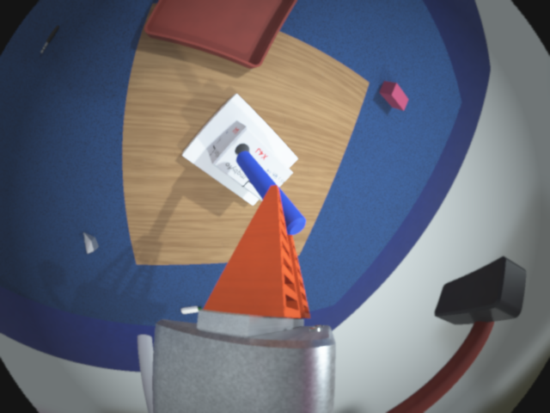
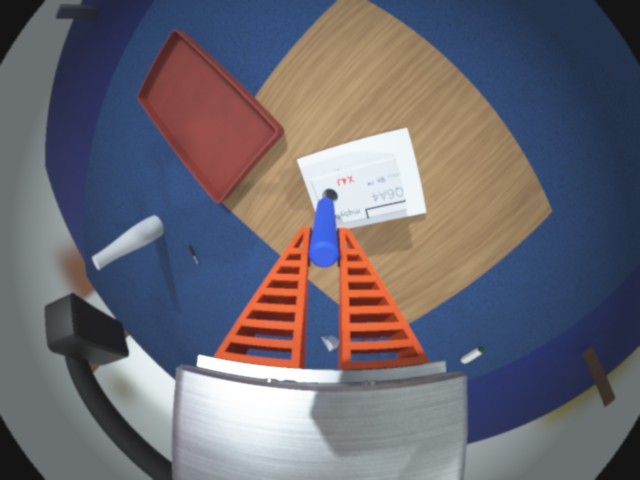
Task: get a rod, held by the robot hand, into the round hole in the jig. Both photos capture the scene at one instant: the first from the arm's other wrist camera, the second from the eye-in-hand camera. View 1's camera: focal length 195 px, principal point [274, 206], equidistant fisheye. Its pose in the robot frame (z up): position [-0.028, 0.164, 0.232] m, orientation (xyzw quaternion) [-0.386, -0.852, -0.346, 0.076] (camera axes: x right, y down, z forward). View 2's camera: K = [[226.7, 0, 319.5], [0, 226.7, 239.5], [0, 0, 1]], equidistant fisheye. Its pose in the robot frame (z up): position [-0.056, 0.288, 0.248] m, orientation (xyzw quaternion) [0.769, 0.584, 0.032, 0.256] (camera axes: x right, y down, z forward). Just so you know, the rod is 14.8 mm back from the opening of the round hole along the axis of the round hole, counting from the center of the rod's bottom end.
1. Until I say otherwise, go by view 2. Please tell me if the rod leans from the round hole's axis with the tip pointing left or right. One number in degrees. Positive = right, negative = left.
-13
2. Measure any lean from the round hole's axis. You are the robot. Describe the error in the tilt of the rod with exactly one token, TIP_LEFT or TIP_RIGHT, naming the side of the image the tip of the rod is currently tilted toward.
TIP_LEFT
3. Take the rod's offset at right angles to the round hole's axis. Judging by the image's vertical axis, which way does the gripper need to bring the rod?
Up
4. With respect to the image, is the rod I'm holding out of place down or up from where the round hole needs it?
down
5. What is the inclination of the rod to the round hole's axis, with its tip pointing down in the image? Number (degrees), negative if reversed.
+1
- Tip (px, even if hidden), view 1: [242, 157]
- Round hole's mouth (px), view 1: [242, 150]
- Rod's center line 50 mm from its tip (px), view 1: [270, 192]
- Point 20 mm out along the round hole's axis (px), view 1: [248, 157]
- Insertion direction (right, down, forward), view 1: [-0.40, -0.53, 0.75]
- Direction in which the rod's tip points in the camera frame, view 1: [-0.48, -0.65, 0.59]
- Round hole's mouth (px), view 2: [329, 196]
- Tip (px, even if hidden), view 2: [325, 205]
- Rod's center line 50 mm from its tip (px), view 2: [324, 228]
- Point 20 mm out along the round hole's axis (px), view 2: [324, 203]
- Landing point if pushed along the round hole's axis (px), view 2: [329, 200]
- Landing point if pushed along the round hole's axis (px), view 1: [238, 152]
